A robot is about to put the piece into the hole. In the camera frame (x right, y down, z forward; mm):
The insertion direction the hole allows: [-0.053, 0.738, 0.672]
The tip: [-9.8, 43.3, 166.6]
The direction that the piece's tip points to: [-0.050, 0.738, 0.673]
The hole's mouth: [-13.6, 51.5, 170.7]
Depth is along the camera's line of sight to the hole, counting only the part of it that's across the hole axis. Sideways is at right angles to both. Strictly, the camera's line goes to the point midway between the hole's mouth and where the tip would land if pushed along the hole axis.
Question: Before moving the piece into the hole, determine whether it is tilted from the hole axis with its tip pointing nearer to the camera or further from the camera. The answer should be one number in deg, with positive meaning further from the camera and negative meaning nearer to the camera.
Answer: 0.0

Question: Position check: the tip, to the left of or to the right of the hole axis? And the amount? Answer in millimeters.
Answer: Right, 3.4 mm

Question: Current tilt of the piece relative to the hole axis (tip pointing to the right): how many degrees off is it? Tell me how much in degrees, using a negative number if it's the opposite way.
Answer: 0.2

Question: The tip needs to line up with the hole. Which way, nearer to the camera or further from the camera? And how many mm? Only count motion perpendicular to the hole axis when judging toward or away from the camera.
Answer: Nearer, 2.3 mm
